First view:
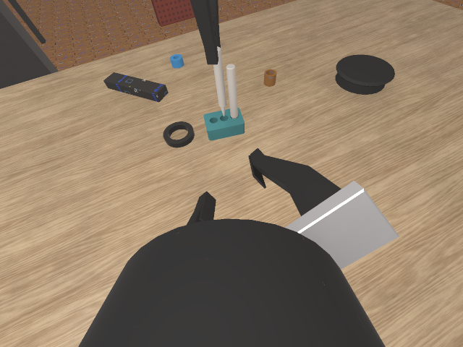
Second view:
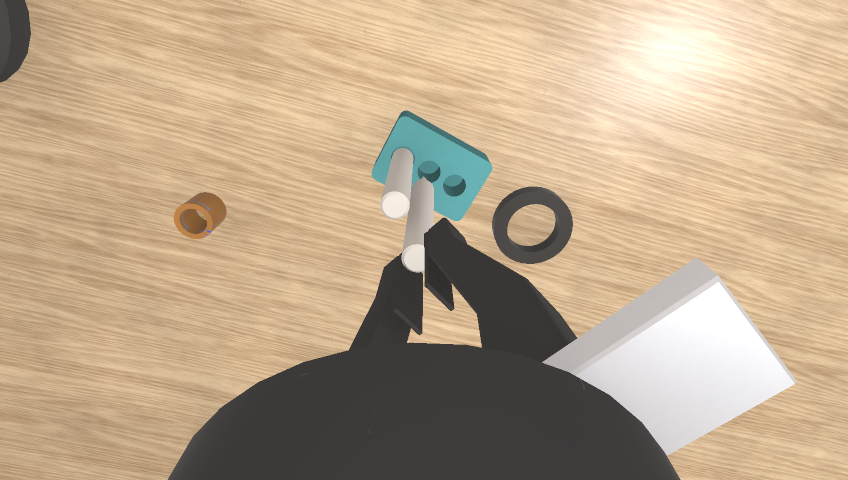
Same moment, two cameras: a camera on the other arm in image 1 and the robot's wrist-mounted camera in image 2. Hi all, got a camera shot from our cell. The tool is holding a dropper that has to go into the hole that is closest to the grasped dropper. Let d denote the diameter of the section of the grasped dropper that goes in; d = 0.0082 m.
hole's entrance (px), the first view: (224, 118)
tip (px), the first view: (224, 116)
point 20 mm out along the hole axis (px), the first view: (222, 107)
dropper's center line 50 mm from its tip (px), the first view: (220, 85)
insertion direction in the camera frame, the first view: [0.07, 0.55, 0.83]
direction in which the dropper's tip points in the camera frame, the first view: [0.07, 0.57, 0.82]
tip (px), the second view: (423, 178)
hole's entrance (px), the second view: (428, 172)
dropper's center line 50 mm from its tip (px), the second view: (420, 211)
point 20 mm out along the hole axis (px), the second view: (429, 182)
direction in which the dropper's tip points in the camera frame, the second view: [0.02, -0.42, 0.91]
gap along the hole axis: 0.2 mm
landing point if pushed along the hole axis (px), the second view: (423, 178)
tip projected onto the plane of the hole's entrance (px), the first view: (224, 116)
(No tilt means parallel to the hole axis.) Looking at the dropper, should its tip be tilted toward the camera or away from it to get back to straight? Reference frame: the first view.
away
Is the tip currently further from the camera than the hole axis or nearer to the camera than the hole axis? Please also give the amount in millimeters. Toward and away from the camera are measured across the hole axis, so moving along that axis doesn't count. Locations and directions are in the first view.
further, 4.4 mm
